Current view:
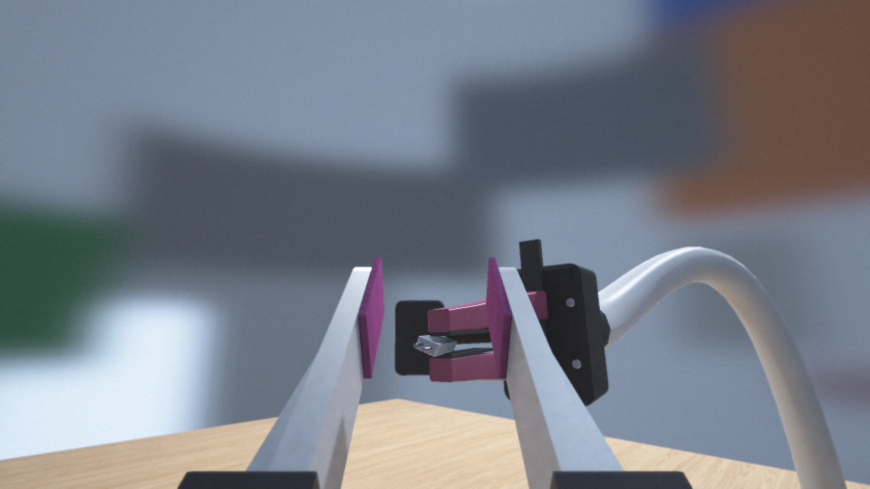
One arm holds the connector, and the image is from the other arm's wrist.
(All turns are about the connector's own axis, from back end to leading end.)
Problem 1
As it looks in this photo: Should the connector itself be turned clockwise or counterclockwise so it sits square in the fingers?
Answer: counterclockwise
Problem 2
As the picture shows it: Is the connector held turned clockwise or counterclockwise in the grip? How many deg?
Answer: clockwise, 23°
